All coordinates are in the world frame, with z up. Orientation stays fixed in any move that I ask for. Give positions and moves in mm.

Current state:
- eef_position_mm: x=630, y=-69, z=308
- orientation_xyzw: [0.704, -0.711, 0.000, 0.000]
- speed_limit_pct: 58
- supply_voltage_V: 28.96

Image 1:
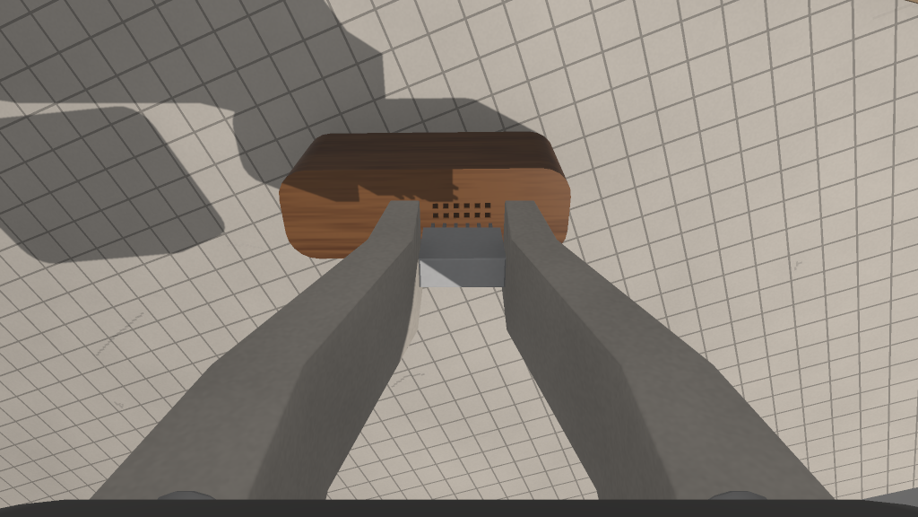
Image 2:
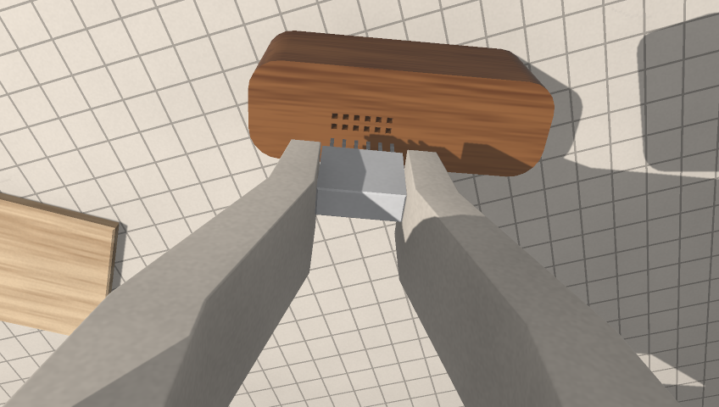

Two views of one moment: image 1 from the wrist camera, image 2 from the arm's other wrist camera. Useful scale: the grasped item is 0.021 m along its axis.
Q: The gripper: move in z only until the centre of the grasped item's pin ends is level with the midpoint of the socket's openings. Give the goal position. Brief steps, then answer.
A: Now at x=630, y=-69, z=308
Move by x=0, y=0, z=-12
x: 630 + 0 = 630
y: -69 + 0 = -69
z: 308 - 12 = 296
Answer: x=630, y=-69, z=296
